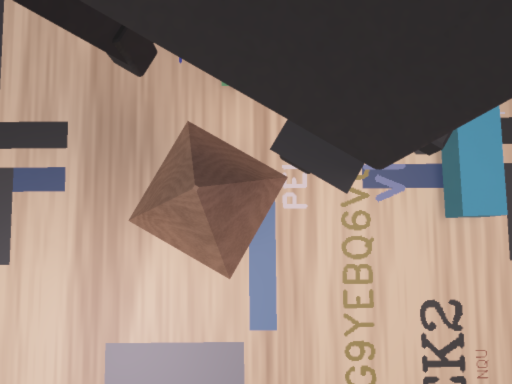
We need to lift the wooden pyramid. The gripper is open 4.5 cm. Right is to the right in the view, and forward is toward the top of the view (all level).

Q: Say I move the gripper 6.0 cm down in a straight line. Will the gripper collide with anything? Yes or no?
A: No
